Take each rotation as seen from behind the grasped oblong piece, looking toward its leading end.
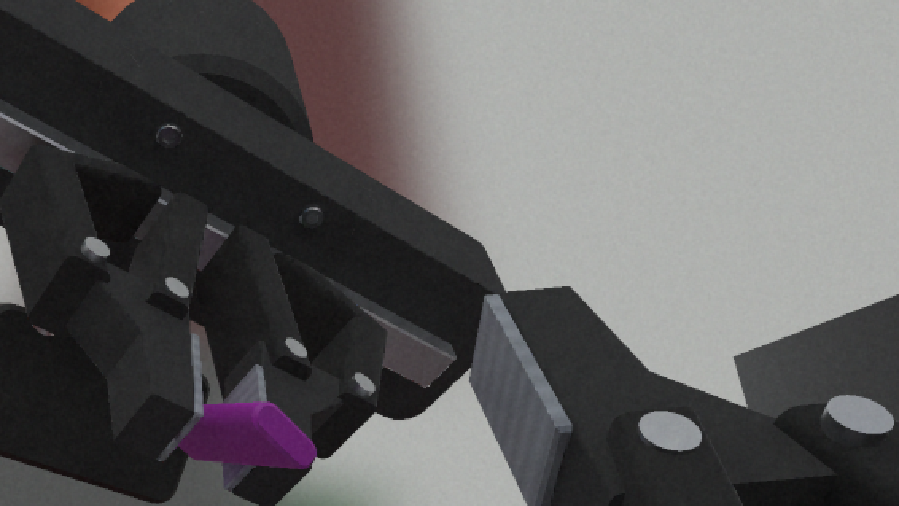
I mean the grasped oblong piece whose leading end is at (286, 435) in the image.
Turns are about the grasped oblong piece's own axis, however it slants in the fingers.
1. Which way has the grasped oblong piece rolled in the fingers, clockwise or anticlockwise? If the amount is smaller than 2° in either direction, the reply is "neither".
anticlockwise
